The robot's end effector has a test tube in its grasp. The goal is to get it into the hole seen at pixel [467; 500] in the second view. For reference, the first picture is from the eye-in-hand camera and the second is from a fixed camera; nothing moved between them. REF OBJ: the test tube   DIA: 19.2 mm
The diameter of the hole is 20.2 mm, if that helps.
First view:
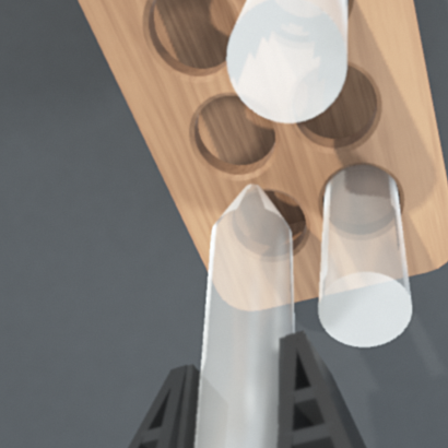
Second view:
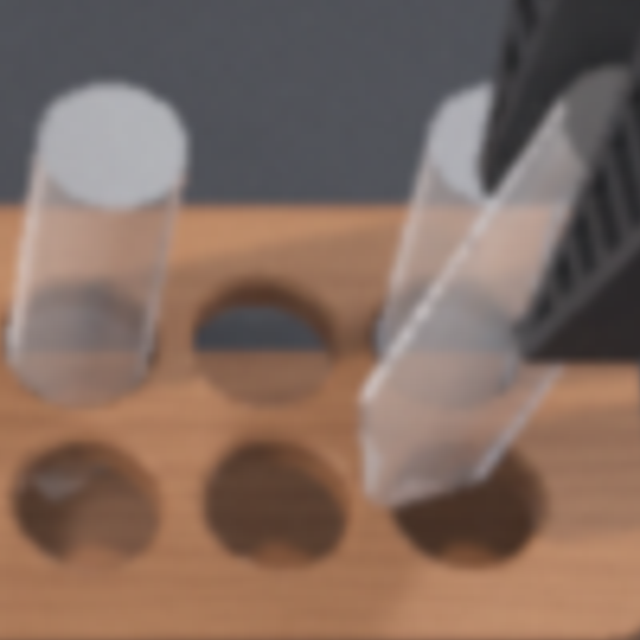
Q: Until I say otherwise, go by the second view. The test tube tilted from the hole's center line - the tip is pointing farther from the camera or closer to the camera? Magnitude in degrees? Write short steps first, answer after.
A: Tip at x=382, y=491
50 mm back along its center line: x=524, y=290
If it were straight, that would be at x=439, y=289
The difference has a component of 27.6 px farther from the camera
At about 6.51 px/mm, that's 27.6 / 6.51 = 4.2 mm
Its tail end leans asin(4.2 / 50) = 5° that way, so its tip points closer to the camera
Answer: 5 degrees closer

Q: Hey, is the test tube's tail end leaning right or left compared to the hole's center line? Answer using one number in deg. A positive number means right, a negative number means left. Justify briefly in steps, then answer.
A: Tip at x=382, y=491
50 mm back along its center line: x=524, y=290
If it were straight, that would be at x=439, y=289
The difference has a component of 82.3 px right
At about 7.98 px/mm, that's 82.3 / 7.98 = 10.3 mm
Its tail end leans asin(10.3 / 50) = 12° that way, so its tip points left
Answer: +12

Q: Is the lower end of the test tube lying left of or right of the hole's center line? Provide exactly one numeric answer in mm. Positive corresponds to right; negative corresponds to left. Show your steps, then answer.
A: Tip at x=382, y=491, hole at x=467, y=500
Gap along the axis ≈ 2.1 mm
Pushed straight in, it lands at x=380, y=499
Its miss has a component of 83.5 px left
Scale that way ≈ 7.47 px/mm
Offset = 83.5 / 7.47 = 11.2 mm
Answer: -11.2

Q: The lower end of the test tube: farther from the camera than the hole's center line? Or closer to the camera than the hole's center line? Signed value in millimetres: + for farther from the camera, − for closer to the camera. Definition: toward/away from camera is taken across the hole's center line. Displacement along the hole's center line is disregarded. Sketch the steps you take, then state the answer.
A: The second view: tip at x=382, y=491, hole at x=467, y=500
The first view: tip at x=253, y=191, hole at x=268, y=226
Let g be the gap along the axis, d the offset away from the second view's camera, and s the offset to the right in the second view
s ≈ -11.2 mm
In the second view it looks -2.2 mm out along the axis: 0.53 g + 0.84 d + 0.01 s = -2.2
In the first view it looks -5.5 mm across the axis (right is positive): 0.99 d + 0.16 s = -5.5
Solving: g = 2.0 mm, d = -3.7 mm
Answer: -3.7
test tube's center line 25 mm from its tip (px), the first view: x=251, y=260
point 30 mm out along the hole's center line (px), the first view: x=257, y=291
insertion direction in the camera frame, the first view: [0.05, -0.65, 0.76]
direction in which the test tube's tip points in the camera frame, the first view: [-0.03, -0.79, 0.61]
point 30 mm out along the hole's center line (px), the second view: x=503, y=382
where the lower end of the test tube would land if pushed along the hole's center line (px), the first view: x=254, y=187

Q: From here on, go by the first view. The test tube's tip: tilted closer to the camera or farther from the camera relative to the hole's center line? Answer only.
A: closer
